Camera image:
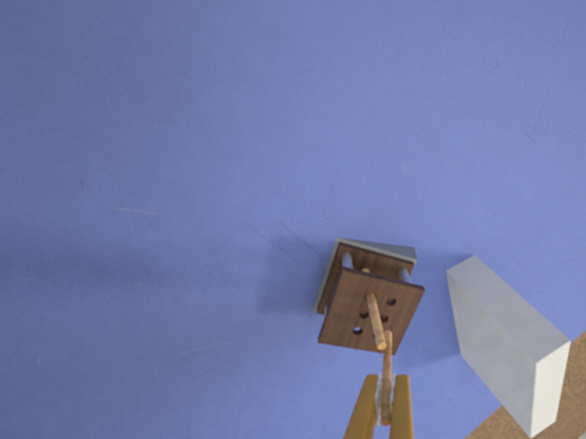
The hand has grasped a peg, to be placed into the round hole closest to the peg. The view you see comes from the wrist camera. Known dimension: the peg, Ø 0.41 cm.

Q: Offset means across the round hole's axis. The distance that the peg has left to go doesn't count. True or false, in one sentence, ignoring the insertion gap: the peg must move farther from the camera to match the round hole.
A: False, it must not move farther from the camera.
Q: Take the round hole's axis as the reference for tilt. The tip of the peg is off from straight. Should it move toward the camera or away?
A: toward
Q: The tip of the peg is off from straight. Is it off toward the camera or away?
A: away
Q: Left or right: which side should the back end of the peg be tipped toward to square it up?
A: Right
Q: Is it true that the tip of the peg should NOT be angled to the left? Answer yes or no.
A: no
